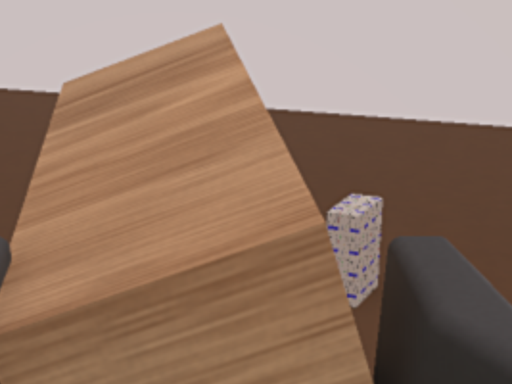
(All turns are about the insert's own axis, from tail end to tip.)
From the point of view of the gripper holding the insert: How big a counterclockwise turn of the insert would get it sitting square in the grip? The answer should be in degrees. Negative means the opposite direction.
-20
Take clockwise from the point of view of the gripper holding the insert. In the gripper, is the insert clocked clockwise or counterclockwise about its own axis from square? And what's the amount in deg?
counterclockwise, 20 degrees
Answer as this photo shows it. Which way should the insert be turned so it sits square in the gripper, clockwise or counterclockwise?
clockwise
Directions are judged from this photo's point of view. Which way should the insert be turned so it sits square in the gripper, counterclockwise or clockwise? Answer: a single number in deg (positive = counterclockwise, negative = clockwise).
-20
